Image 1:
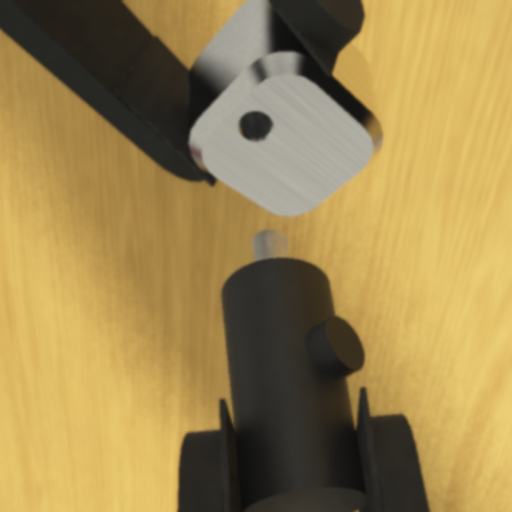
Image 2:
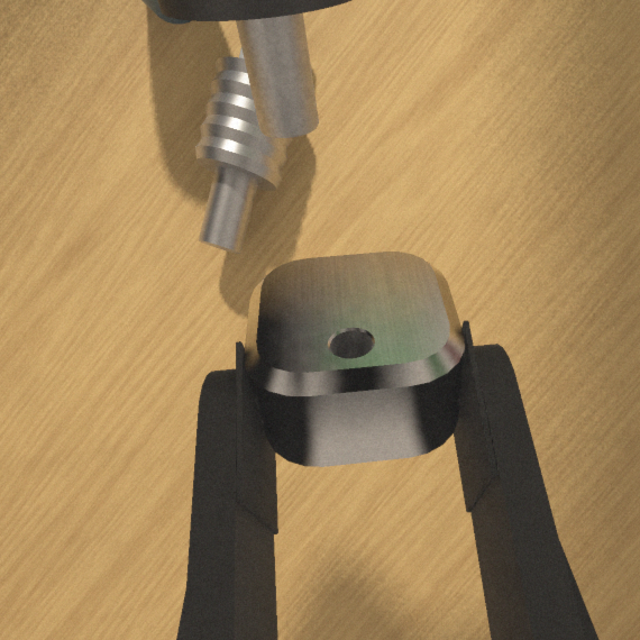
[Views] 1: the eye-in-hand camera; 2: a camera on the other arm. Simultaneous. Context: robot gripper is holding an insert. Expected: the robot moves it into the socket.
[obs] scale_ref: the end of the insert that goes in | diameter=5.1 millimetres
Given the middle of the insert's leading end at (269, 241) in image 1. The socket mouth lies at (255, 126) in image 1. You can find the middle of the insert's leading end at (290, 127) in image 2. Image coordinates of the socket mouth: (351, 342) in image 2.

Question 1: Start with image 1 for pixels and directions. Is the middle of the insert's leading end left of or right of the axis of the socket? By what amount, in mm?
Right, 0.6 mm
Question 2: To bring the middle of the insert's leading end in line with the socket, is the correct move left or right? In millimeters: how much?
Left, 0.6 mm
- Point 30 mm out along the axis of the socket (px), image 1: (268, 278)
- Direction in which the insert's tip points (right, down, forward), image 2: [0.06, 0.70, 0.71]
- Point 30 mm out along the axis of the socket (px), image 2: (321, 70)
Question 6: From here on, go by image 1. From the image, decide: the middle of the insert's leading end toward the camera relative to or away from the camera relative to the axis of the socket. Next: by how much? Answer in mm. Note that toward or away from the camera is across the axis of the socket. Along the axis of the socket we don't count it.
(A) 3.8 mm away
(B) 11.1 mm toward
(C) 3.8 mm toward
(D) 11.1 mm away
C
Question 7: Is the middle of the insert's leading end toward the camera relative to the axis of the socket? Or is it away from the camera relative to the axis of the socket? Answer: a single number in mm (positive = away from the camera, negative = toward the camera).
-3.8
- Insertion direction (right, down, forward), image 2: [0.03, 0.68, 0.73]
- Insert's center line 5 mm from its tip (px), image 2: (277, 60)
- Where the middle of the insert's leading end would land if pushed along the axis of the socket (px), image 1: (257, 105)
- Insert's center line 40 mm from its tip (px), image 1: (305, 507)
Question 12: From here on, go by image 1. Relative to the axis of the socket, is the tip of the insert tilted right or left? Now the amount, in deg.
Left, 2°
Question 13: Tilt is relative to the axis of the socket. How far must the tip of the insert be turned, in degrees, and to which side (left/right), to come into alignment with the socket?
2 degrees, right
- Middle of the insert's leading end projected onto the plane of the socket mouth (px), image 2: (326, 357)
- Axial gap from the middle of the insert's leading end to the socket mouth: 26.5 mm
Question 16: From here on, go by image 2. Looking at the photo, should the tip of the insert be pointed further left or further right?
It should be pointed further left.
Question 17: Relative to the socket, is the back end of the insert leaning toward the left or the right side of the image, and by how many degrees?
Toward the left side, 2 degrees
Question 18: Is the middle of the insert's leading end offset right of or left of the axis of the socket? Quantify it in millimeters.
Left, 3.2 mm
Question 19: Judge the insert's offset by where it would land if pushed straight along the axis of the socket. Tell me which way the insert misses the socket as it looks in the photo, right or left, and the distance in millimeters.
Left, 3.2 millimeters
